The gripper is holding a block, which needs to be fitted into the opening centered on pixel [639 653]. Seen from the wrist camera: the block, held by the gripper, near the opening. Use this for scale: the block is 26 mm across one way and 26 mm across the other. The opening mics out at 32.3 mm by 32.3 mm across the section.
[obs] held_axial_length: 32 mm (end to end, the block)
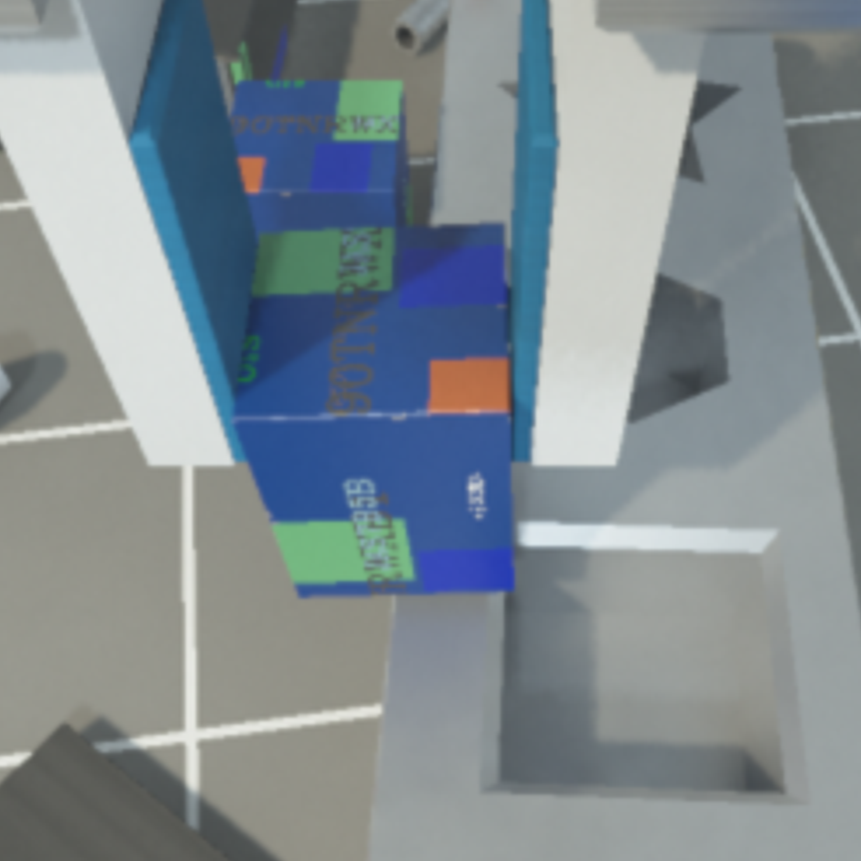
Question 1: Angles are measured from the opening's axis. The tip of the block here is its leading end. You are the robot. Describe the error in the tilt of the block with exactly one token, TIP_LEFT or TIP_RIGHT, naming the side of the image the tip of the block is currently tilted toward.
TIP_RIGHT

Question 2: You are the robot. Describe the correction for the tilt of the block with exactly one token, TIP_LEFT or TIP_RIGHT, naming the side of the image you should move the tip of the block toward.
TIP_LEFT

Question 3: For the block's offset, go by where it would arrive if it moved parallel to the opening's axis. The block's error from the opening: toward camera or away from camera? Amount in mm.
Away from camera, 17.9 mm.

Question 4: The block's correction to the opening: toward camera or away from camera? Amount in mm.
Toward camera, 17.9 mm.

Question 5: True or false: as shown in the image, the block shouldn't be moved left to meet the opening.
True

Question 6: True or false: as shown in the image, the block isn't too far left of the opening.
False

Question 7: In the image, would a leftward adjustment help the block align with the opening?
No

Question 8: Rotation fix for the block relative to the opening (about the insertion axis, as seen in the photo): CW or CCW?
CW
